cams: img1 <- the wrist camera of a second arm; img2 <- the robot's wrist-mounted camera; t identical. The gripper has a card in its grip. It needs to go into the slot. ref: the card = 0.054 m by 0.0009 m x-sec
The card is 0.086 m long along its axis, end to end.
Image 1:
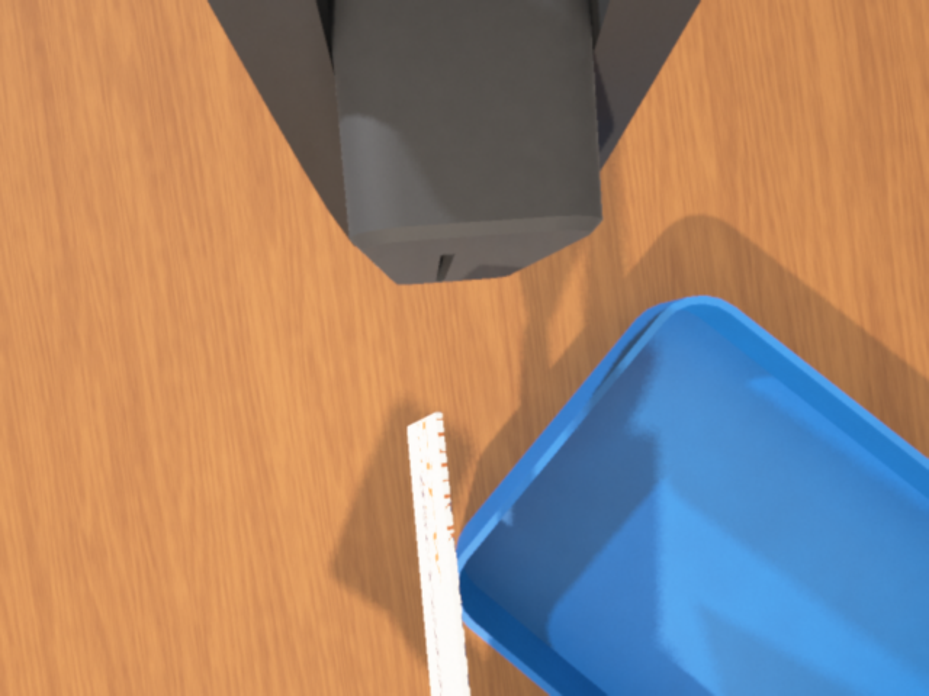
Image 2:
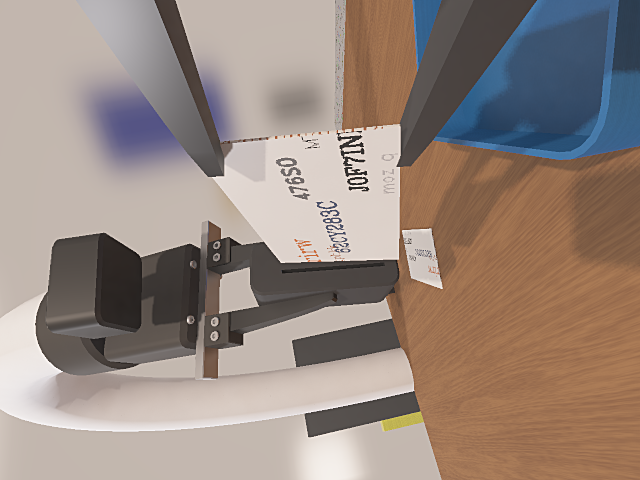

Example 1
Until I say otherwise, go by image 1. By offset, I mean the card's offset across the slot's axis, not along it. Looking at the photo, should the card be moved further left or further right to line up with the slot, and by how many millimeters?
Further right, 6.6 mm

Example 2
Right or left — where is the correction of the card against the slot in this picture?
Right

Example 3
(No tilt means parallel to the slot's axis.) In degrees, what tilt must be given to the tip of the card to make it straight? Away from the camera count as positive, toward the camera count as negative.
-13°
